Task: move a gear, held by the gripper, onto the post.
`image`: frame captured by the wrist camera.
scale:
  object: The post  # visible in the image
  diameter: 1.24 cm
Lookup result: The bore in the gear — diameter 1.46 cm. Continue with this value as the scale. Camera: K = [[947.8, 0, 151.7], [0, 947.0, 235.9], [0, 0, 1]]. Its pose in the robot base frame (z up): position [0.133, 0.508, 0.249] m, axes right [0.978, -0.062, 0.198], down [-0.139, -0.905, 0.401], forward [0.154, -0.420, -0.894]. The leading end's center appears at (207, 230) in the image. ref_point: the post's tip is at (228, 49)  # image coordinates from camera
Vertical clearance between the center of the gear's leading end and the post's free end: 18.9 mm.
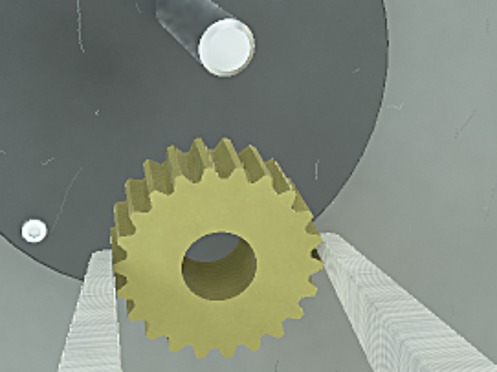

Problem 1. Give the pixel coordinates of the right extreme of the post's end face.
(250, 48)

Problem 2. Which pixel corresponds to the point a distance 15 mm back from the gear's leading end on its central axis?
(216, 259)

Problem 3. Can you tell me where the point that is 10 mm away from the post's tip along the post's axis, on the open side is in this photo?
(241, 60)

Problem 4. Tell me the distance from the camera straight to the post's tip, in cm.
20.8 cm

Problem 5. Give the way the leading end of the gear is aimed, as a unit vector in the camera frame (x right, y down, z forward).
[-0.07, -0.39, 0.92]

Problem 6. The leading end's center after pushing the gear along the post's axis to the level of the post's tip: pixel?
(186, 197)

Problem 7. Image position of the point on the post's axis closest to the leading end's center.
(254, 71)

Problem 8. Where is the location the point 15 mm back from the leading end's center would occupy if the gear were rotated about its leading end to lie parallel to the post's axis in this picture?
(226, 260)

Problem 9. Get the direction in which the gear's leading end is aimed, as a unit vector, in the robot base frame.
[0.13, -0.03, -0.99]

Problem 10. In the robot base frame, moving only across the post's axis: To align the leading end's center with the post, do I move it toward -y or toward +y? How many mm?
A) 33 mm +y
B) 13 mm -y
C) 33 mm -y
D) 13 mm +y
A

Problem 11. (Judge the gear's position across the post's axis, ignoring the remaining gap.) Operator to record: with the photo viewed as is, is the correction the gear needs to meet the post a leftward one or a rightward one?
Rightward

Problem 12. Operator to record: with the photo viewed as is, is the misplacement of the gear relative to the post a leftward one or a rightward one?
Leftward

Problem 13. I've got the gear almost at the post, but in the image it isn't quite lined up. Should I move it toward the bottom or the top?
top

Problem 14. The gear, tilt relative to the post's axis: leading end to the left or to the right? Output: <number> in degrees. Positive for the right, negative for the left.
7

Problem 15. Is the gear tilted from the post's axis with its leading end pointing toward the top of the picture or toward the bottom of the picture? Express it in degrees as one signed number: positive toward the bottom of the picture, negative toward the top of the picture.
1

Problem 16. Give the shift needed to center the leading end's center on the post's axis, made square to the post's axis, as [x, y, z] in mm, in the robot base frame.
[10.9, 32.9, 0.0]

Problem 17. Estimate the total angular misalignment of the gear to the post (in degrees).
7°
